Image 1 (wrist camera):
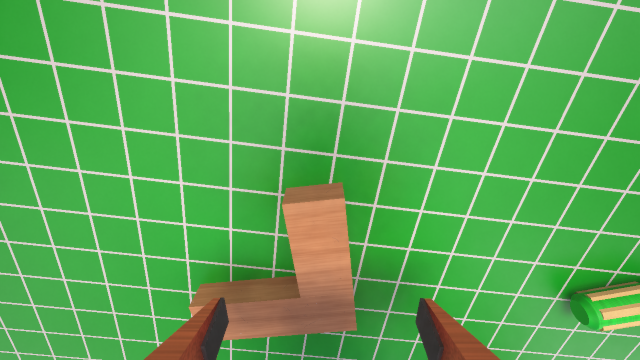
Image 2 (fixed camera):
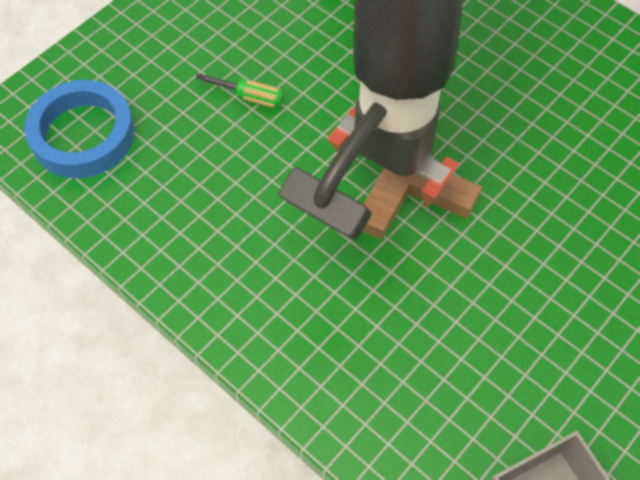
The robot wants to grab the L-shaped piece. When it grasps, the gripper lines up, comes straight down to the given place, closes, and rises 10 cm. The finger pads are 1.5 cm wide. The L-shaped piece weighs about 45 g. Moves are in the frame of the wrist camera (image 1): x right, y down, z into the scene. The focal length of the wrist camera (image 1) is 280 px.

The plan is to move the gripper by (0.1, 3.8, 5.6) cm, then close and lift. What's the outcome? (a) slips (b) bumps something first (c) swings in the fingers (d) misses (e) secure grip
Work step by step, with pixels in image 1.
Open fingertips: (257, 329) and (387, 329)
Their height above the table: 0.8 cm
Way in: a finger hits the L-shaped piece at (250, 335).
Answer: b

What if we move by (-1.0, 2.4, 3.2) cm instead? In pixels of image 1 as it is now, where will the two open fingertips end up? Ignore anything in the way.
(229, 325) and (378, 326)

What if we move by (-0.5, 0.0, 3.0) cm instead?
(235, 283) and (387, 283)

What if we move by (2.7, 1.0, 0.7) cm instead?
(290, 324) and (470, 324)
